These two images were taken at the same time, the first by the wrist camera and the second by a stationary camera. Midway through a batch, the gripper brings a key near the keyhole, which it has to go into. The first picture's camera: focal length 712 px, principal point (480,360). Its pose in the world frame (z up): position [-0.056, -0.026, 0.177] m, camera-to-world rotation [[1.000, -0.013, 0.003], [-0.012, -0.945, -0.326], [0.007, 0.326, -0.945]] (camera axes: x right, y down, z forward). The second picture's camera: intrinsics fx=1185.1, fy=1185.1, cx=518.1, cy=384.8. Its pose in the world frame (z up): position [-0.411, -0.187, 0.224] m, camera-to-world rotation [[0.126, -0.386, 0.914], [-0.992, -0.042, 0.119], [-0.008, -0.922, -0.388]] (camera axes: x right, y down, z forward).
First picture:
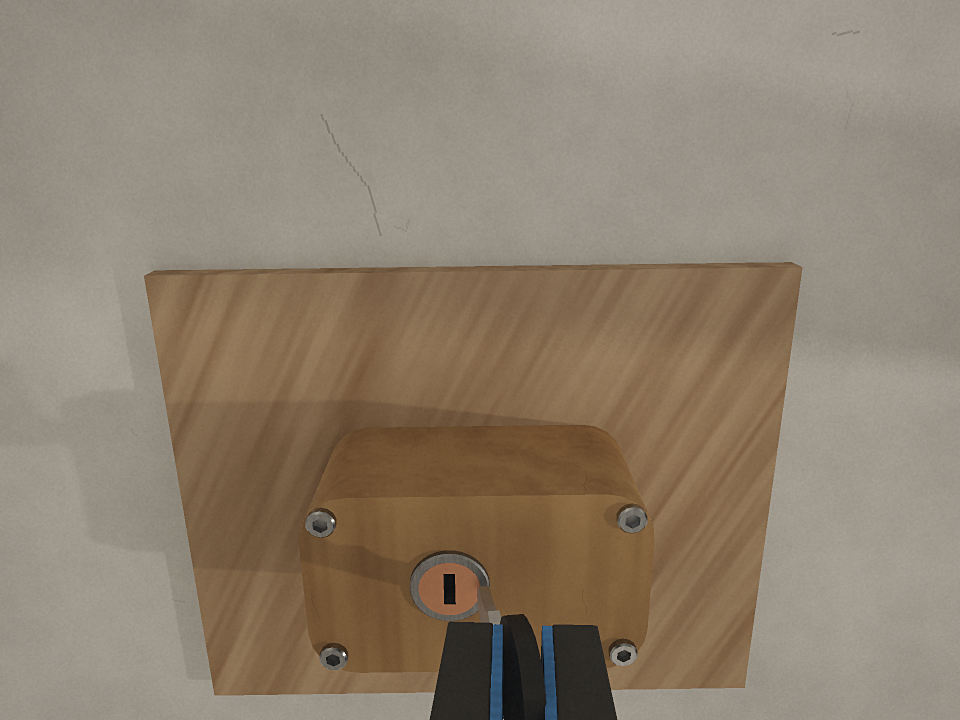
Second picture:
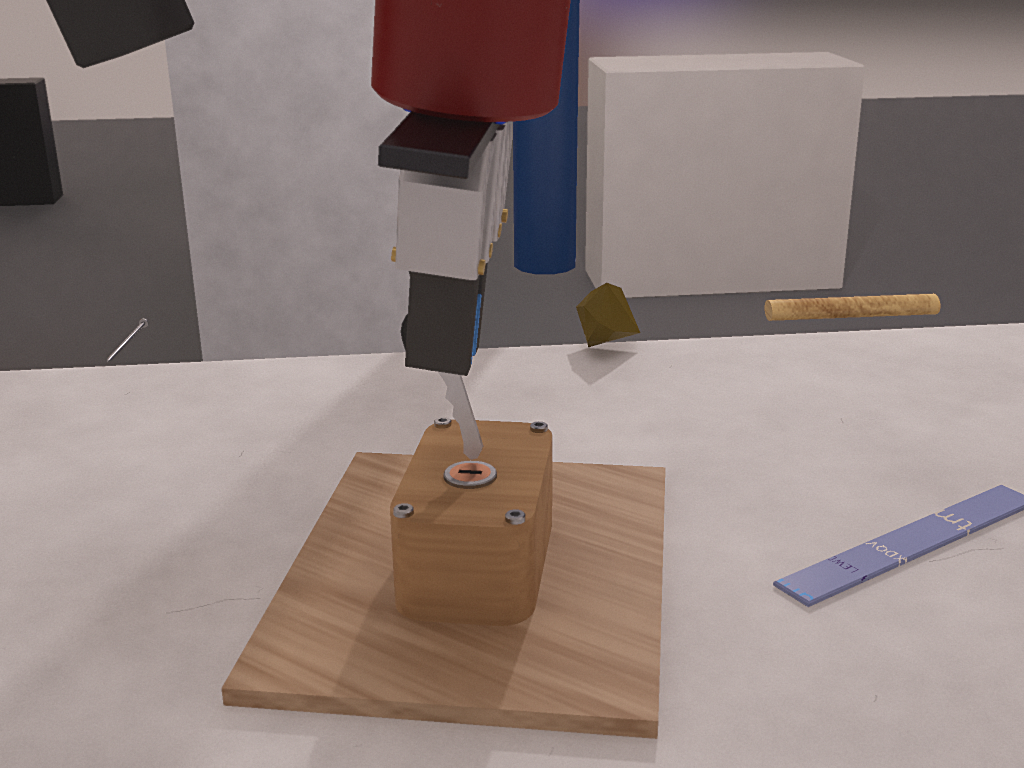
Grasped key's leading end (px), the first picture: (482,595)
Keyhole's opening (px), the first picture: (449,589)
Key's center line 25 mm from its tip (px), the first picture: (501,643)
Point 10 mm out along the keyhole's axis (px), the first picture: (447,619)
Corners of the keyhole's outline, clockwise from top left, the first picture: (443,574), (454,573), (455,604), (444,604)
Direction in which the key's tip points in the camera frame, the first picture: [-0.14, -0.03, 0.99]
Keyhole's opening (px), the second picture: (470,472)
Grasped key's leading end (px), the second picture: (474,458)
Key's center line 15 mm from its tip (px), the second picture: (461,416)
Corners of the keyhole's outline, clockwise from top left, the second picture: (459,469), (482,470), (481,474), (457,473)
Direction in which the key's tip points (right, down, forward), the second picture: [0.28, 0.94, 0.21]
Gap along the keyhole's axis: 1.7 mm
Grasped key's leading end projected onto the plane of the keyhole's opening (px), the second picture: (474,462)
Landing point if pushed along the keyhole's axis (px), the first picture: (482,590)

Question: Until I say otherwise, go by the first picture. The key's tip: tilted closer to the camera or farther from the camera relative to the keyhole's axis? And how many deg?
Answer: 18° farther

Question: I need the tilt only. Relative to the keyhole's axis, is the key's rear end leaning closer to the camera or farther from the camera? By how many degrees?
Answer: 18° closer

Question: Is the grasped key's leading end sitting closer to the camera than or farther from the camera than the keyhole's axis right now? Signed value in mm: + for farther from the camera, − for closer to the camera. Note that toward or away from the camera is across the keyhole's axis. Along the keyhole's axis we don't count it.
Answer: 0.2

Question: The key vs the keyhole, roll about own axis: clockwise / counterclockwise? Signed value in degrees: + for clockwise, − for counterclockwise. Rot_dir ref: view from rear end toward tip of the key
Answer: 0

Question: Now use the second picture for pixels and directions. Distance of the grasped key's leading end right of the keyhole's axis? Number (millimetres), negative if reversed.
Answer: 1.6

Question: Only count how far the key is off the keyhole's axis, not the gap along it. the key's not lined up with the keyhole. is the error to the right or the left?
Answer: to the right
